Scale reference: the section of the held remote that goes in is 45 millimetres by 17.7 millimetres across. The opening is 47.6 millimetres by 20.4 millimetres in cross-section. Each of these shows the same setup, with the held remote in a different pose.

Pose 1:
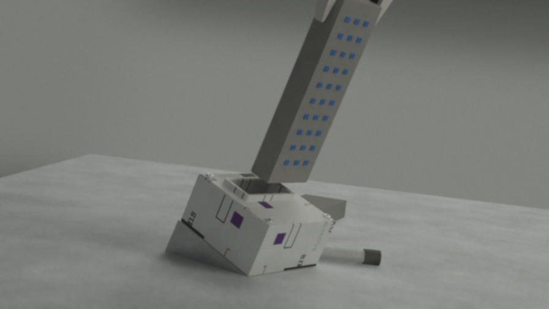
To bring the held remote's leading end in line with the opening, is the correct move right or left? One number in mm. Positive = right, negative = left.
-9.5
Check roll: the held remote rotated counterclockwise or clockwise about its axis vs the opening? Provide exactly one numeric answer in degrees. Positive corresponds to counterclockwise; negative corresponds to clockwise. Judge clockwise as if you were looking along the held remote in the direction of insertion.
0
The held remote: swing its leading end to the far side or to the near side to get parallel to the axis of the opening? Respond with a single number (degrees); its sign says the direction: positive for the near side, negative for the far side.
0
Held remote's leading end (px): [278, 177]
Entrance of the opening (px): [260, 185]

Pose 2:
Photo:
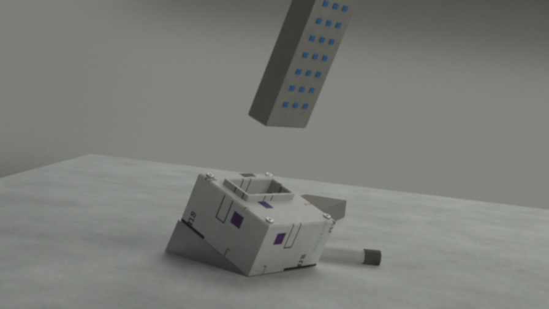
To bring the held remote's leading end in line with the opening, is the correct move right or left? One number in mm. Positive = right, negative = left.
6.7
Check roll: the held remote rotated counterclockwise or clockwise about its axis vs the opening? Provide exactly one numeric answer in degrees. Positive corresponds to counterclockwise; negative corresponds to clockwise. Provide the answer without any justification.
1
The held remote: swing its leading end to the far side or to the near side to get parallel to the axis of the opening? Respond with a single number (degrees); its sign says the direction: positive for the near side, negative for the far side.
-1
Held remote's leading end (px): [277, 122]
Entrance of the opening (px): [260, 185]

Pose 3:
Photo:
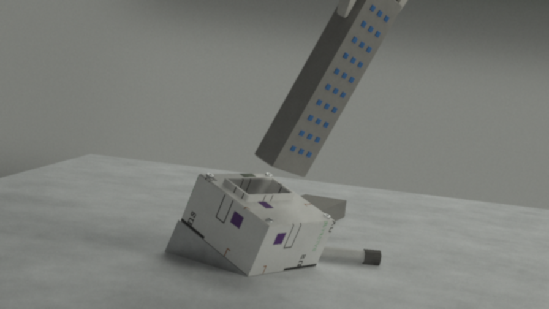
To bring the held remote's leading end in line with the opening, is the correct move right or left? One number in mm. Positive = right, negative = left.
-7.0
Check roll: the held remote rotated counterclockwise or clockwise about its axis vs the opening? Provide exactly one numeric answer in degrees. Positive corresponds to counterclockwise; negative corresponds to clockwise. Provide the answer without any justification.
2
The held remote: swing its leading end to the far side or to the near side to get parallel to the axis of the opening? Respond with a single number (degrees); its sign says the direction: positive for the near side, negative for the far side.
-10
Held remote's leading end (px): [279, 166]
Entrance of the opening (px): [260, 185]

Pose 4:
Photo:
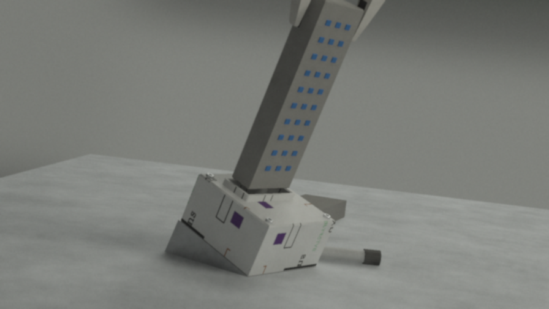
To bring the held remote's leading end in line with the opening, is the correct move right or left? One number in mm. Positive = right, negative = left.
0.9
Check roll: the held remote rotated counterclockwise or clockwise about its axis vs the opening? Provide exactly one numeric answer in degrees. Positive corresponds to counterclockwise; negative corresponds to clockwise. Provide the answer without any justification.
0
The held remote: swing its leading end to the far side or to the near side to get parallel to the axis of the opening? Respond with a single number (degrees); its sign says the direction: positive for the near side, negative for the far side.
0
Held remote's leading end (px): [260, 183]
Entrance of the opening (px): [260, 185]

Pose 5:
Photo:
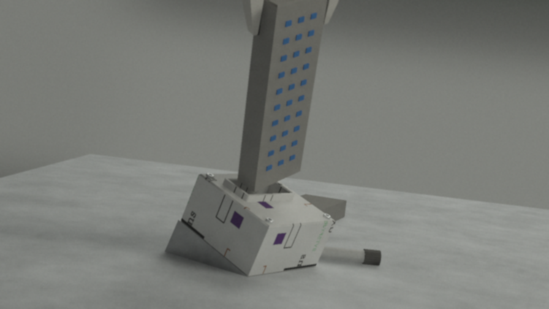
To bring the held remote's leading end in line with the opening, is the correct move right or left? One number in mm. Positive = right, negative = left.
-2.8
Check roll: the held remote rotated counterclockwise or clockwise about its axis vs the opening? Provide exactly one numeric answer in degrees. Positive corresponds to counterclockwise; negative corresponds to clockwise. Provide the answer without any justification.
0
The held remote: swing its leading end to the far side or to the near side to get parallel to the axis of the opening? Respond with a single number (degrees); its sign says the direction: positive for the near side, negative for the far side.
17
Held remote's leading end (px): [269, 176]
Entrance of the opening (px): [260, 185]

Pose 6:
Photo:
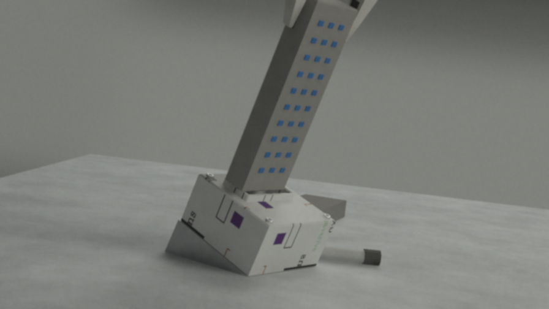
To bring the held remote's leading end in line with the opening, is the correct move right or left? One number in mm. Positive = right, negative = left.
4.3
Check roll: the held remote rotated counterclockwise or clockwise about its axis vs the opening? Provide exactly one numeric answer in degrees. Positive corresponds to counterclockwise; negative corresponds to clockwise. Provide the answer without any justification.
-1
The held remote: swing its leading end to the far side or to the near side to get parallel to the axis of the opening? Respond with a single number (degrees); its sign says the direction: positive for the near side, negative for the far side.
0
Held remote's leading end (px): [254, 185]
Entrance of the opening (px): [260, 185]

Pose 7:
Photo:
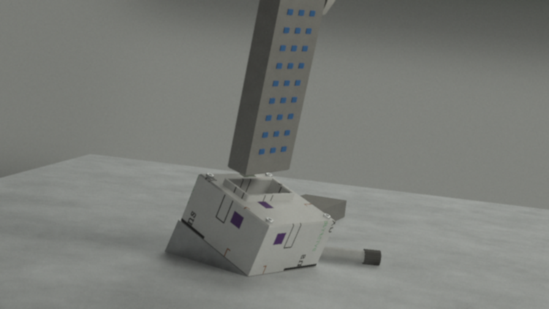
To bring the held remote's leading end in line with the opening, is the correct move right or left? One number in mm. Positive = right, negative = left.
6.0
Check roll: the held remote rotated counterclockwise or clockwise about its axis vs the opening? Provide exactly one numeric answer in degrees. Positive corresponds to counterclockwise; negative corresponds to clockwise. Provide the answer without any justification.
-1
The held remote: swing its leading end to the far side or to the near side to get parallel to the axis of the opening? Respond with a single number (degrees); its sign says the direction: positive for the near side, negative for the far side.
0
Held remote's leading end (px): [258, 169]
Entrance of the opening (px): [260, 185]
